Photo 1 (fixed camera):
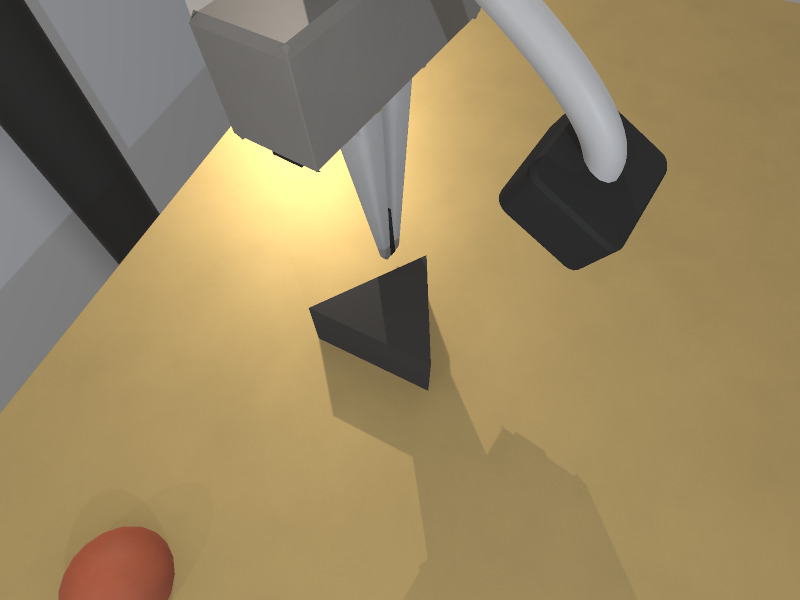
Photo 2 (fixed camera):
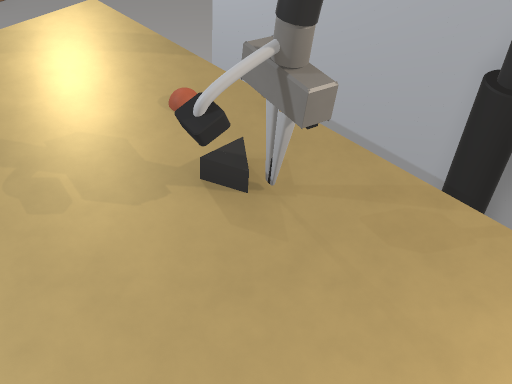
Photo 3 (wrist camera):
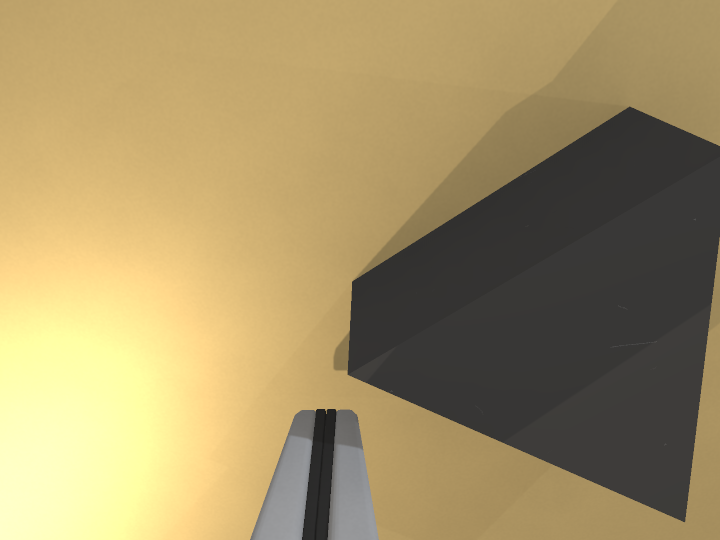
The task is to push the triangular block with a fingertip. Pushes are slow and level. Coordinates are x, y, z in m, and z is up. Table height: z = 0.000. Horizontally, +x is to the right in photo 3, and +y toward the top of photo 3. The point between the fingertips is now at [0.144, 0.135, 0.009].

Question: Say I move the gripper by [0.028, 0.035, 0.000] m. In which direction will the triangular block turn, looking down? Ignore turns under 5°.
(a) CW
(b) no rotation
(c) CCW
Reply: a

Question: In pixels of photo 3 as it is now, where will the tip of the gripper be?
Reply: [459, 280]
